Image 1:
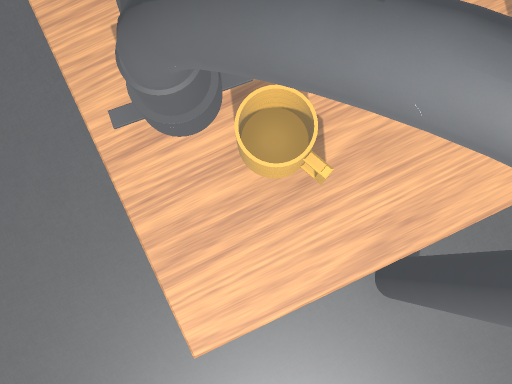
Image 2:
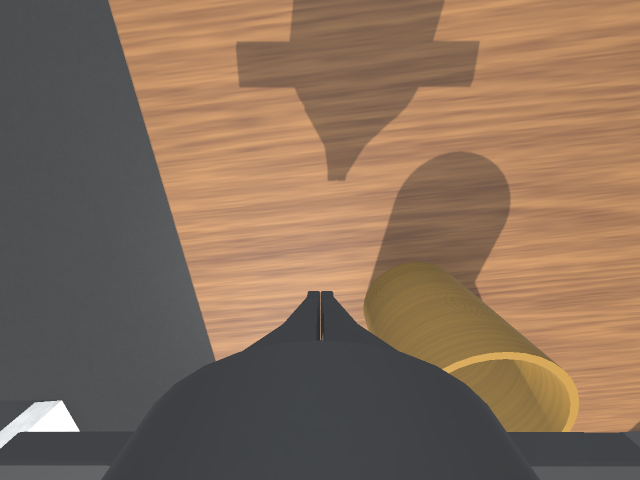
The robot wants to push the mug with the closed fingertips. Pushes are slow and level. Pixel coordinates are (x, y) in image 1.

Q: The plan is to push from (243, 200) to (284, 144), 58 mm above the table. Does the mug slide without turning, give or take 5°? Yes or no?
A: No
